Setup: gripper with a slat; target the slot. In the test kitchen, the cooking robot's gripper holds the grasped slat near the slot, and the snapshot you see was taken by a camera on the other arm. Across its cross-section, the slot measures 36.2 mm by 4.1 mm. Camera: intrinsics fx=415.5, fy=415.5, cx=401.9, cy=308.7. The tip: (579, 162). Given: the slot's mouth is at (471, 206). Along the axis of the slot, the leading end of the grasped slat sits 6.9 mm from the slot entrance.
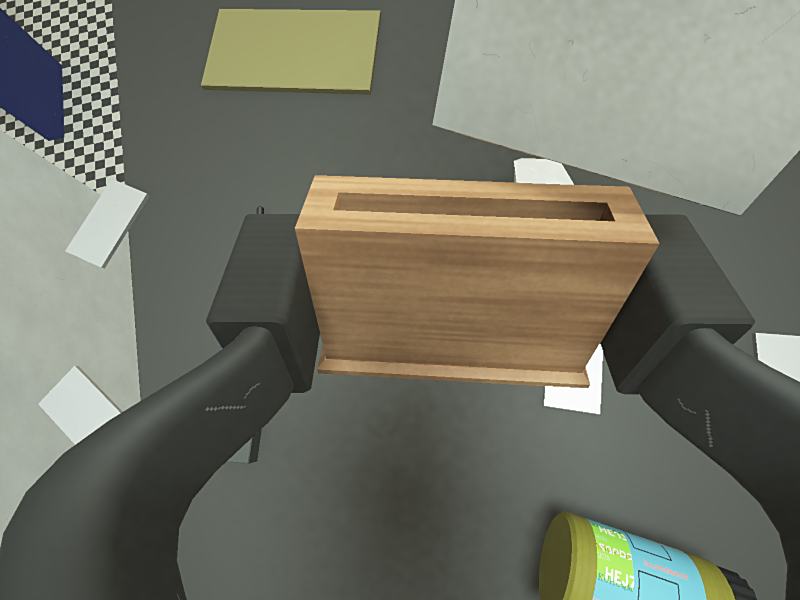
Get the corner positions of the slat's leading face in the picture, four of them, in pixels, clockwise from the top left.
(440, 114), (733, 199), (739, 216), (432, 126)
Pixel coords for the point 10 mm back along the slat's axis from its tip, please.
(623, 70)
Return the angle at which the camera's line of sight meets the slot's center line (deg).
56
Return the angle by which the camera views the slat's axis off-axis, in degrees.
65
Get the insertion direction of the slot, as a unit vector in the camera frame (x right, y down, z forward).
[0.00, 0.66, 0.75]
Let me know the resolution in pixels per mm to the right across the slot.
7.6
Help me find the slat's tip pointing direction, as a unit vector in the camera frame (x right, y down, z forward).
[-0.12, 0.64, 0.76]
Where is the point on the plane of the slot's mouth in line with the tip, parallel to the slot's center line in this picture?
(562, 210)
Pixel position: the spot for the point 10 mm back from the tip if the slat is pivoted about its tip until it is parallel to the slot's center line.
(611, 69)
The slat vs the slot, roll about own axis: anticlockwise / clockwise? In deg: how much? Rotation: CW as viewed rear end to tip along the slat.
16° clockwise
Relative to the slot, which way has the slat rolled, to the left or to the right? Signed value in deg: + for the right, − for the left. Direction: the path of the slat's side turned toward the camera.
-16
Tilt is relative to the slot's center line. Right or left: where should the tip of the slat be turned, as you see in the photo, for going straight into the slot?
right
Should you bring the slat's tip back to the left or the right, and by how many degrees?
The right, 7°
